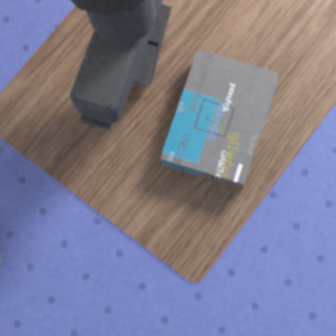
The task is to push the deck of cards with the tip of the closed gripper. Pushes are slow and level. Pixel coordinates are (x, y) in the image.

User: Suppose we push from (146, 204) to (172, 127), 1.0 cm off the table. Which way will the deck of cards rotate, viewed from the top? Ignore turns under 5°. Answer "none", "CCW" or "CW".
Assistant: CW
